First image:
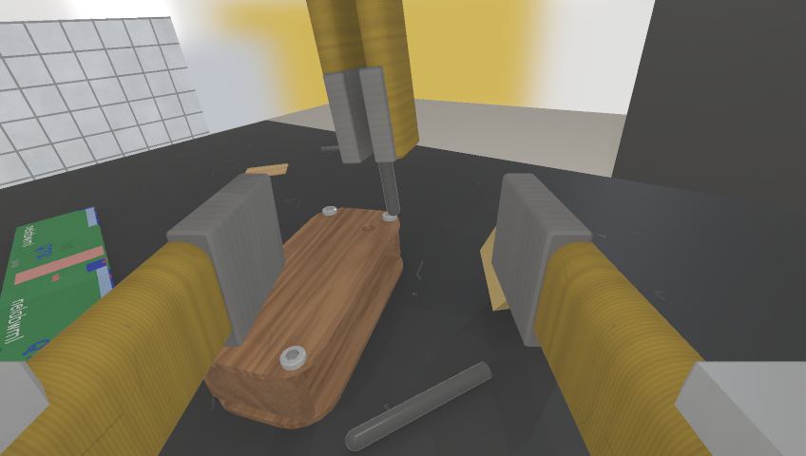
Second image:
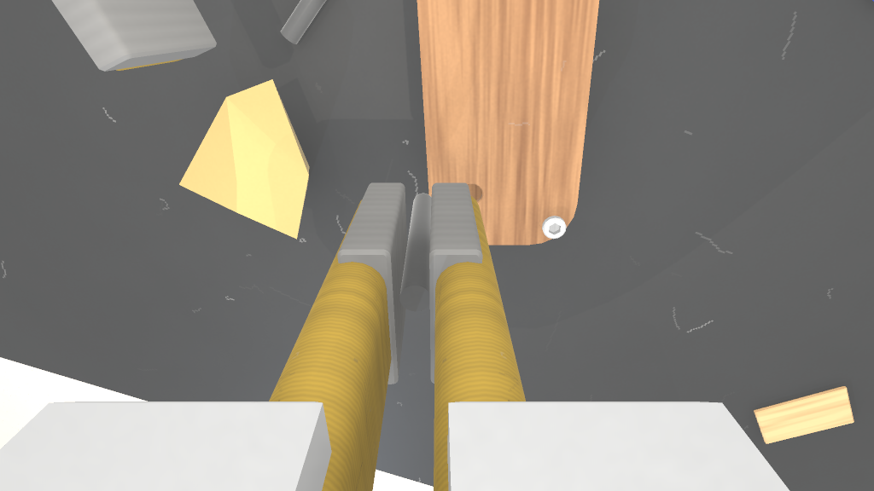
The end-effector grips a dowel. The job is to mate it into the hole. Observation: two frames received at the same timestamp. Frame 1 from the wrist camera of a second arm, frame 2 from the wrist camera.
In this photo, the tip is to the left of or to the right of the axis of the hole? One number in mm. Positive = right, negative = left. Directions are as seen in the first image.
10.3

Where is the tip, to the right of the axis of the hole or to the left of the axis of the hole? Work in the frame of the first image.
Right

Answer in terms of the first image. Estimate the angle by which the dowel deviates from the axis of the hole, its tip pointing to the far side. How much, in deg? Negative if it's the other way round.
-3

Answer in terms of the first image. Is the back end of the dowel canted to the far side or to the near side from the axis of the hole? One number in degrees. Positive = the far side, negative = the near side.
3

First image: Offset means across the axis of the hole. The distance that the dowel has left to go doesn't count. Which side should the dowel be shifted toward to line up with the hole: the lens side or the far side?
the far side

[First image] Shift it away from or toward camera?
Away

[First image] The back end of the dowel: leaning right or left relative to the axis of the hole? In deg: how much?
Left, 4°

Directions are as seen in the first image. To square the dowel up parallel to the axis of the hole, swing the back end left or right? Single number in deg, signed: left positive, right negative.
-4
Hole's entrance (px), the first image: (368, 227)
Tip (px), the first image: (394, 215)
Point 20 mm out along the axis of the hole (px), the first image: (361, 179)
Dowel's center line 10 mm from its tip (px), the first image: (390, 190)
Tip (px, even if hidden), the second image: (423, 199)
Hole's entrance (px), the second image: (472, 194)
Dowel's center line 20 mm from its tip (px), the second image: (420, 235)
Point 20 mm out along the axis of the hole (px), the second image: (470, 224)
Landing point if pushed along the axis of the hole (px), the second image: (426, 190)
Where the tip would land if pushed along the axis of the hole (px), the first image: (395, 232)
